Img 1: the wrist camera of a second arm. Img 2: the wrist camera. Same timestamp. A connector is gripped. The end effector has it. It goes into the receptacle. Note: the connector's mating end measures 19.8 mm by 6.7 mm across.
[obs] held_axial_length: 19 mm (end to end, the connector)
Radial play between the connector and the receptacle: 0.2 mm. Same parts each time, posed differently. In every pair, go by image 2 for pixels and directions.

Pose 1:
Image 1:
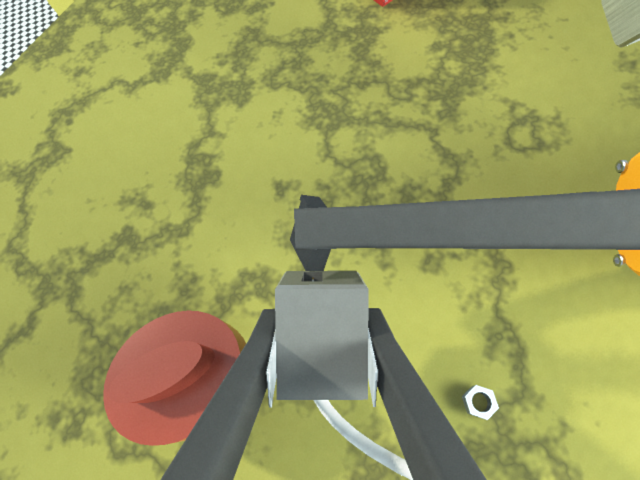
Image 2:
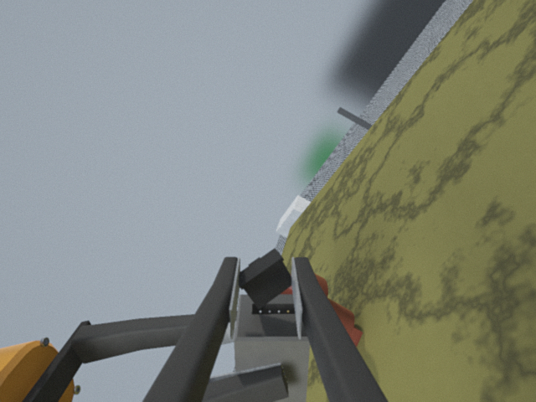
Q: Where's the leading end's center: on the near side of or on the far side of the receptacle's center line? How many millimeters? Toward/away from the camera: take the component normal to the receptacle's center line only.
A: 2.5 mm to the far side

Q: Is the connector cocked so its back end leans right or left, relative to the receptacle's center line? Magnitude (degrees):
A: 22° left

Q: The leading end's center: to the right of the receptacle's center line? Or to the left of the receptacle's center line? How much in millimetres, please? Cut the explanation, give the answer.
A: 0.2 mm left

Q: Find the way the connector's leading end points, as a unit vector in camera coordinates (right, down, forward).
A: [0.37, 0.72, 0.59]

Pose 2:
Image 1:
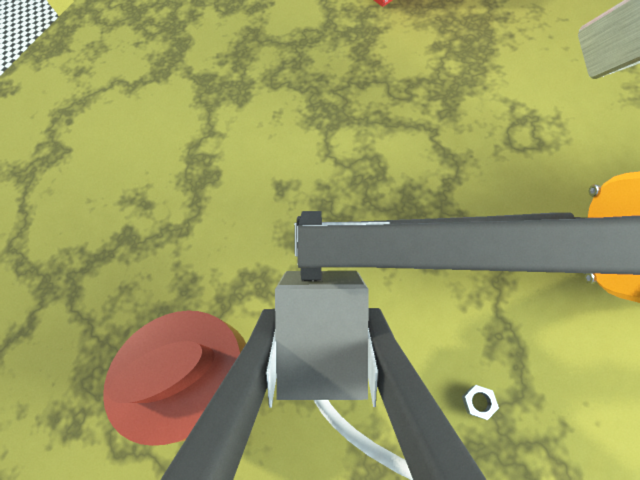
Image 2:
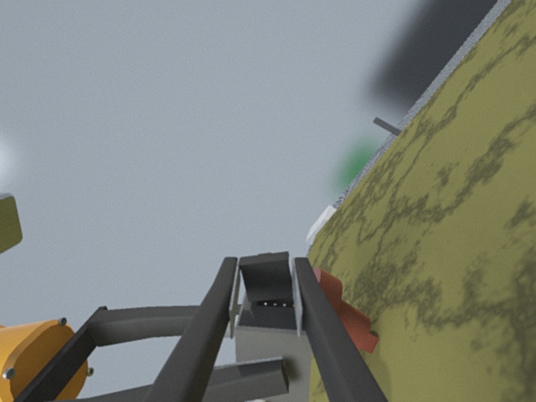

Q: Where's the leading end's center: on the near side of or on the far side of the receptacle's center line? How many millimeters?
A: 0.4 mm to the far side

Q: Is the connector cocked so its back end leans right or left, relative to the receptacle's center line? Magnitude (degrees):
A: 11° left

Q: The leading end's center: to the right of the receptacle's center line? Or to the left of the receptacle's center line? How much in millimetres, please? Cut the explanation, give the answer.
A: 3.8 mm left

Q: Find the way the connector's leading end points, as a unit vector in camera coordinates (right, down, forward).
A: [0.19, 0.93, 0.31]
